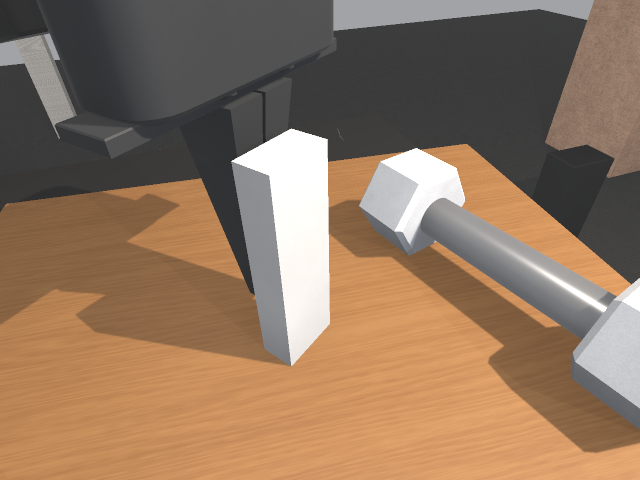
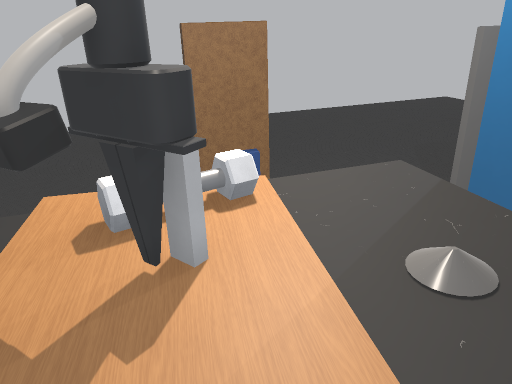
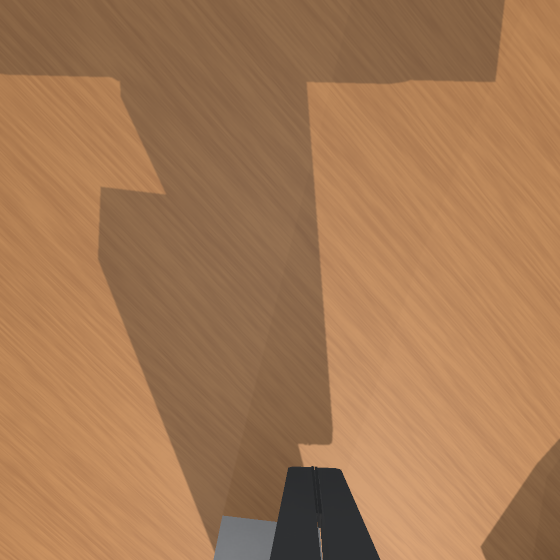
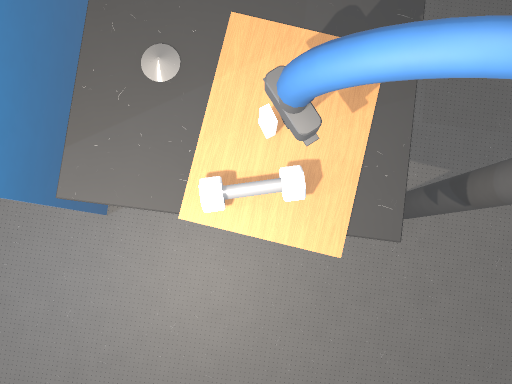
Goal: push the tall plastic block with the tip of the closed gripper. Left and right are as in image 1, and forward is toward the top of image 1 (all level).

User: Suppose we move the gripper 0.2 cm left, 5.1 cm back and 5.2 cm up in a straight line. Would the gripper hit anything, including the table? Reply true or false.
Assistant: true
